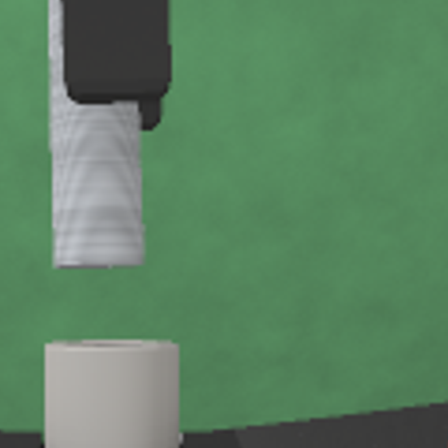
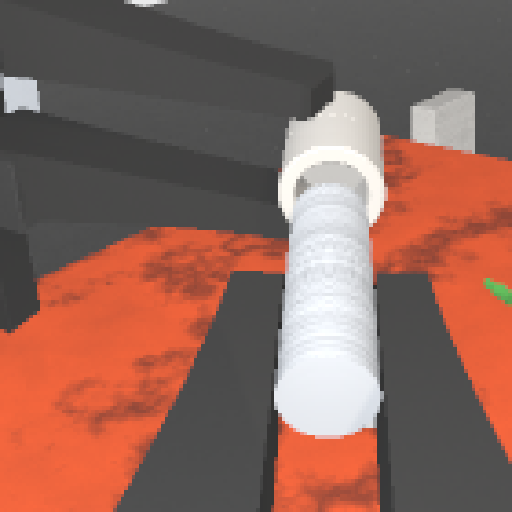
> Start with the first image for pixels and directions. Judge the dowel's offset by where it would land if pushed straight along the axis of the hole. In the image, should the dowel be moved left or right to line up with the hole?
Right
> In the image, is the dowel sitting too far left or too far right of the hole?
Left
